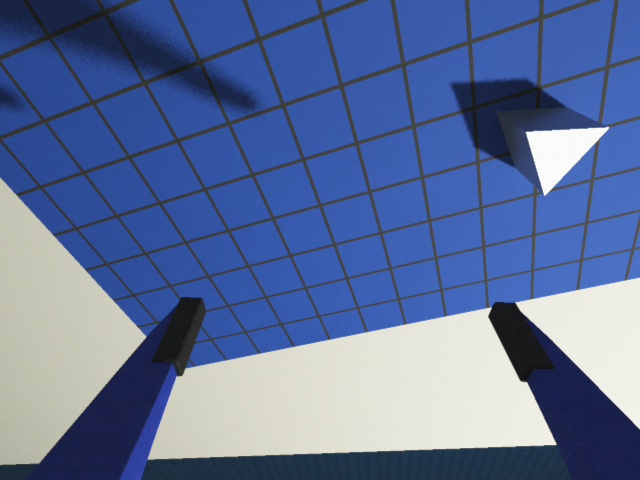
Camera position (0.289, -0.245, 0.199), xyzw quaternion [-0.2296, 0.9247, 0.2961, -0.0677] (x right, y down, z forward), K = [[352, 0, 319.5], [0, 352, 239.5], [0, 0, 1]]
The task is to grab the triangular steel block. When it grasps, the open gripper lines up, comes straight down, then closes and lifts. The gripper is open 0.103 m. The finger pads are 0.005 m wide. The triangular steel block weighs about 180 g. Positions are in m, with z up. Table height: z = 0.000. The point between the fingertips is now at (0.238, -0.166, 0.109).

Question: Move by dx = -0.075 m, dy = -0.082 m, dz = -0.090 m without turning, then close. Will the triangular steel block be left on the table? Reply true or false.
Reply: false

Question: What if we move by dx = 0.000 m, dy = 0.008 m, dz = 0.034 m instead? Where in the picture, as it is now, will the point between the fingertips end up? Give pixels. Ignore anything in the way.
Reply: (339, 409)

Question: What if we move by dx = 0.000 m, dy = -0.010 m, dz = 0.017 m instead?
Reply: (367, 328)
